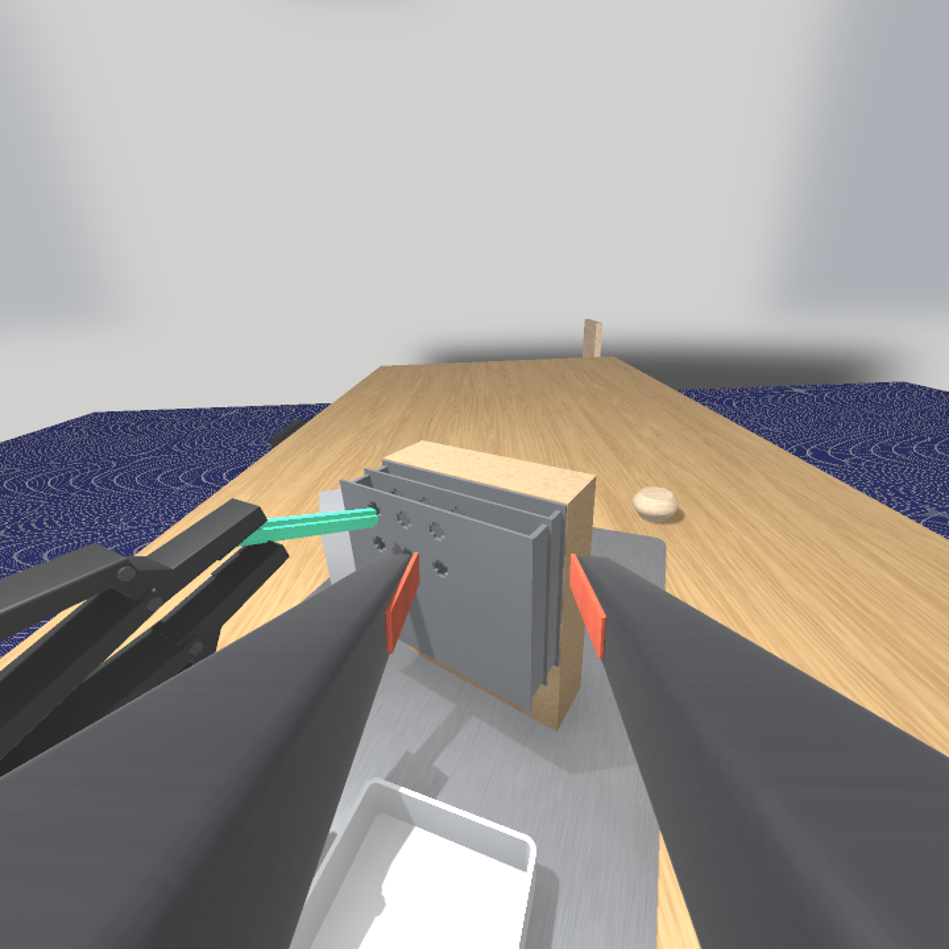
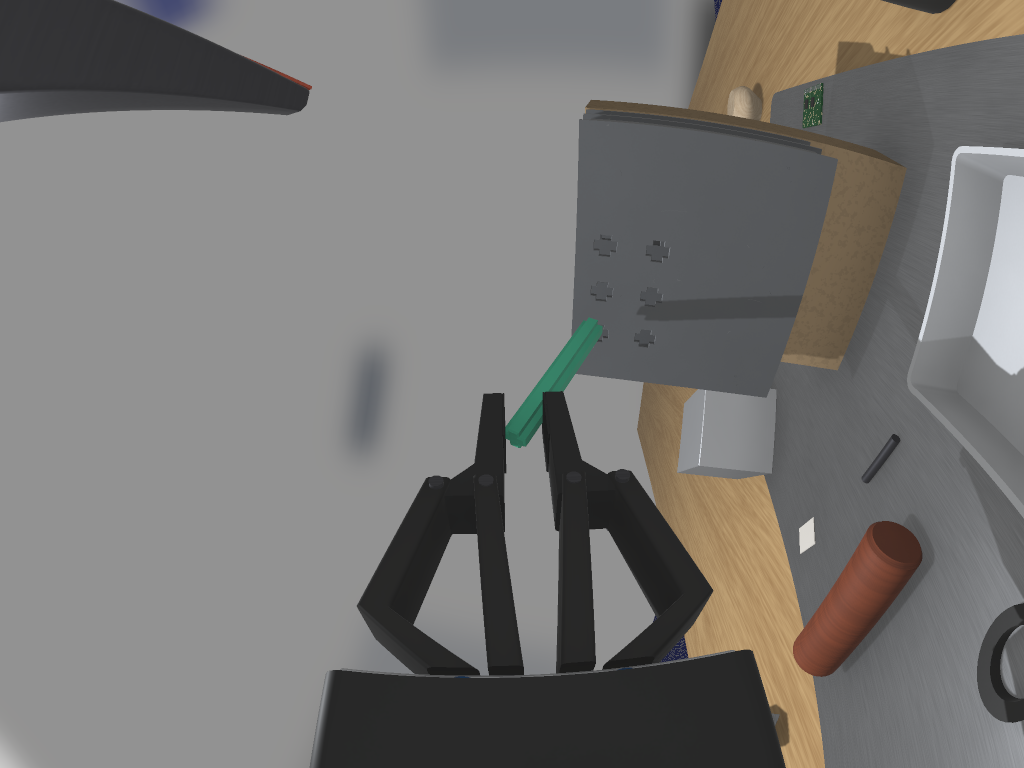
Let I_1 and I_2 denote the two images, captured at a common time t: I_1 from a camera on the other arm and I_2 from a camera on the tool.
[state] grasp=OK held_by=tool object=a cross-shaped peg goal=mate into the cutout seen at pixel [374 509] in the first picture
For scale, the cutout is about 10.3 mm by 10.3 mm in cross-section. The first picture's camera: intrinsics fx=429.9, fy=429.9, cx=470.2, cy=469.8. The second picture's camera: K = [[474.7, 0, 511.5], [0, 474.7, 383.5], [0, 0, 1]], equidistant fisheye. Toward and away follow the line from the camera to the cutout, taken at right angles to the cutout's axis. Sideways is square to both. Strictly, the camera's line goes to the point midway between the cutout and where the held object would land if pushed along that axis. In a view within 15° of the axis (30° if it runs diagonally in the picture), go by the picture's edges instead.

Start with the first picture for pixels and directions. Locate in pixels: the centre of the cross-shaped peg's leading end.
[373, 517]
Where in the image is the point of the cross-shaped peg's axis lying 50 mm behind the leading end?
[286, 528]
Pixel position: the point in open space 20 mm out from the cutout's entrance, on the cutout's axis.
[347, 524]
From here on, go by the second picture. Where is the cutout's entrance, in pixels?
[598, 333]
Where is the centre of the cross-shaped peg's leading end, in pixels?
[593, 326]
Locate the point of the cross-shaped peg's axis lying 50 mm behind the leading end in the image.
[544, 396]
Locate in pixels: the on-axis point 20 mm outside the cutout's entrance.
[594, 356]
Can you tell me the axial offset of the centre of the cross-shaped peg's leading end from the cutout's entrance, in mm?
9.4 mm
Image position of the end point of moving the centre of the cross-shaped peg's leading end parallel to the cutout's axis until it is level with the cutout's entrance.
[595, 315]
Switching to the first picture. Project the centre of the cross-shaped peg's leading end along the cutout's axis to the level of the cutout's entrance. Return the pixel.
[385, 510]
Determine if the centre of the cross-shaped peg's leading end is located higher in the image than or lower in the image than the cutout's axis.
Lower
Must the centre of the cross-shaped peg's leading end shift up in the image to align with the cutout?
Yes
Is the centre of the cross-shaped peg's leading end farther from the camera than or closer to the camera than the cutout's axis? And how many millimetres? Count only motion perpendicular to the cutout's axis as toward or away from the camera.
Closer, 9.6 mm
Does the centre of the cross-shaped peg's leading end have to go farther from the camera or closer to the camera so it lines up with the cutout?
Farther
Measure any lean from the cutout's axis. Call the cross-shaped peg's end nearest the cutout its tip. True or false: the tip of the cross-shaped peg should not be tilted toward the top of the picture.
False
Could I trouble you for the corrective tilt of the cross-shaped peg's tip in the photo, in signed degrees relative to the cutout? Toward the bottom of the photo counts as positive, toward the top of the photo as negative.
-19°
